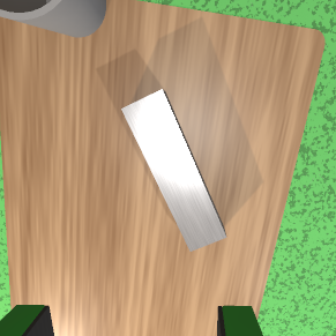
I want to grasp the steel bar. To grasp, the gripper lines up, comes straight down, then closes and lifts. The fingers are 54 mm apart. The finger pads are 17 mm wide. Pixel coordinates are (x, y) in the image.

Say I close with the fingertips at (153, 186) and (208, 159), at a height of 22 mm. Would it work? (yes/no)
yes
